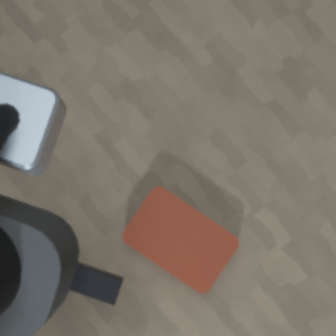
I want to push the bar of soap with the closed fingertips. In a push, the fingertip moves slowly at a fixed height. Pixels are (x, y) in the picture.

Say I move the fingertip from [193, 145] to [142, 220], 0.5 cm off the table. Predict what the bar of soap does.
It slides, and turns counterclockwise by about 40° (seen from above).
